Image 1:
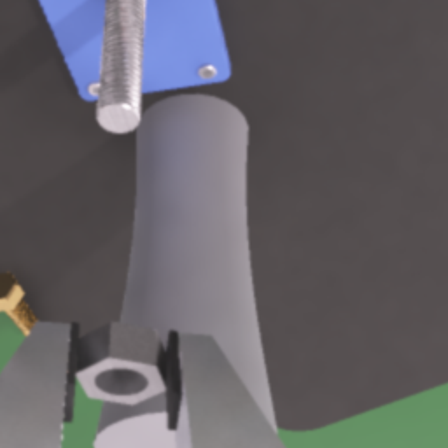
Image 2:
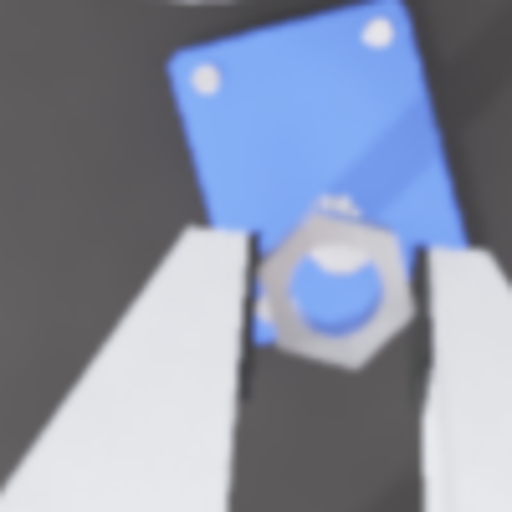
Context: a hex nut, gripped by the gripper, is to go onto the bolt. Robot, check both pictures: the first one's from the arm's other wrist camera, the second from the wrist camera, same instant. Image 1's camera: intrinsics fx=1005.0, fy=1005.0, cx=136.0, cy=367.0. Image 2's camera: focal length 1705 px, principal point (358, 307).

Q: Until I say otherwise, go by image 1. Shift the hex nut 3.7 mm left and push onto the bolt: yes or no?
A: No. Tilt the hex nut's tail end 4° farther from the camera, pivoting on its leading end. Then make that move, and guide it straight on.
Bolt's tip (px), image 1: (118, 119)
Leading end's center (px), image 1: (123, 345)
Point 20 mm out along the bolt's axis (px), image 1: (113, 191)
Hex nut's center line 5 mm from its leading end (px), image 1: (122, 366)
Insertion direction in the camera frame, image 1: [0.04, -0.89, 0.45]
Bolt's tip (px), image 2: (342, 242)
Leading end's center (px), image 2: (334, 278)
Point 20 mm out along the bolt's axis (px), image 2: (349, 254)
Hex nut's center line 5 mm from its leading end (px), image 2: (335, 286)
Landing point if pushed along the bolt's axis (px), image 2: (318, 239)
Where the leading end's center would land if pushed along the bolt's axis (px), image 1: (134, 121)

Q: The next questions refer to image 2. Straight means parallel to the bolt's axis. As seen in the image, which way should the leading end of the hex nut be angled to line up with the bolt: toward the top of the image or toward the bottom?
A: bottom

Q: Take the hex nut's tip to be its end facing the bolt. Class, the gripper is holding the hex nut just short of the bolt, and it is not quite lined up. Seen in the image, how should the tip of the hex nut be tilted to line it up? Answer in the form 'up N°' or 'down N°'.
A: down 4°
